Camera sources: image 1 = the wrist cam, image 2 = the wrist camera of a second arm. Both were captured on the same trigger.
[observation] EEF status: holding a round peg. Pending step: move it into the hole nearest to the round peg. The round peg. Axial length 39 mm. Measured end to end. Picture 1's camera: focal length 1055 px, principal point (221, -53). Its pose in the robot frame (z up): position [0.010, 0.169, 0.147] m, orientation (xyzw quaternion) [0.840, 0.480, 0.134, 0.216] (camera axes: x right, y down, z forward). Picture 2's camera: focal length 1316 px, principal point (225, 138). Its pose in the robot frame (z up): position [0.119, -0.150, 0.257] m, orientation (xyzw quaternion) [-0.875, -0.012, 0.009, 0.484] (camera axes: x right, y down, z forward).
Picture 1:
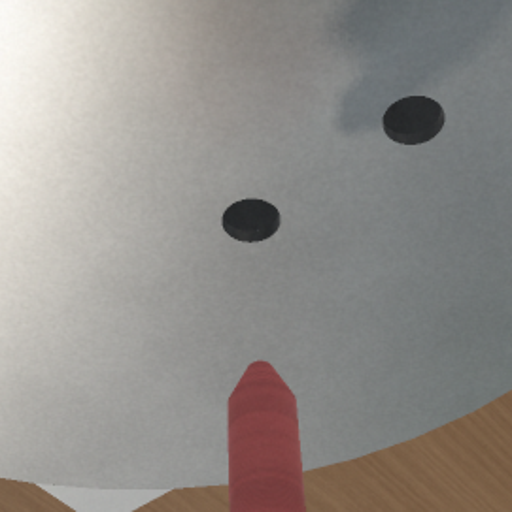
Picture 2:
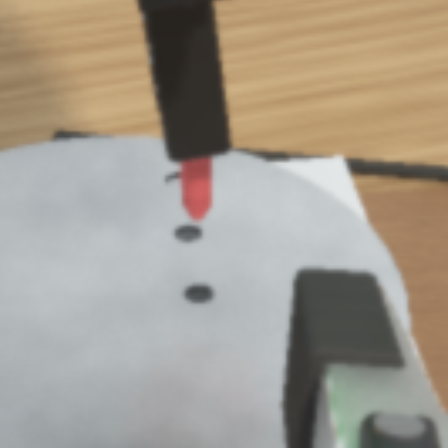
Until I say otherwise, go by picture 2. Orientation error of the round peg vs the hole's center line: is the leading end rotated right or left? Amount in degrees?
0 deg

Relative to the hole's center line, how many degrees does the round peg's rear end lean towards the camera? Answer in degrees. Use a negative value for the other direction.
0
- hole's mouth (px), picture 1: (251, 220)
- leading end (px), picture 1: (260, 369)
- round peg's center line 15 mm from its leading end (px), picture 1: (266, 489)
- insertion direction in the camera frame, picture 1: [-0.02, -0.49, 0.87]
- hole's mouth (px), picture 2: (199, 293)
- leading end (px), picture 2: (197, 217)
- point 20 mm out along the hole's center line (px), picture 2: (198, 232)
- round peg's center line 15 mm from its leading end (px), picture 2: (196, 168)
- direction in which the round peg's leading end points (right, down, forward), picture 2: [0.01, 0.84, 0.54]
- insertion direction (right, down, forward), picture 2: [0.00, 0.85, 0.53]
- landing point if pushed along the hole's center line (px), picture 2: (198, 293)
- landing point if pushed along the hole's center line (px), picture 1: (251, 220)
